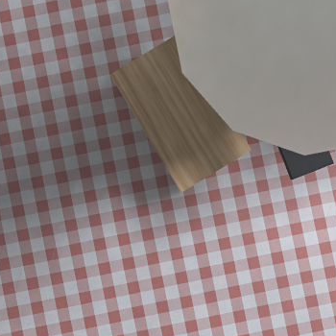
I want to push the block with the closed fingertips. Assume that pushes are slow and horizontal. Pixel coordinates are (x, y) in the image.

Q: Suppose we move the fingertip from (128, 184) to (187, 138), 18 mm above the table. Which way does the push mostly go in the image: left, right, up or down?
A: right

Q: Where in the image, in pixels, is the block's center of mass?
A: (181, 114)

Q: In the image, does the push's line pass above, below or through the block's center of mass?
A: Below it

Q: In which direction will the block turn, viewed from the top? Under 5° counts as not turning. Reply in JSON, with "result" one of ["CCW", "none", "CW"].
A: {"result": "CCW"}
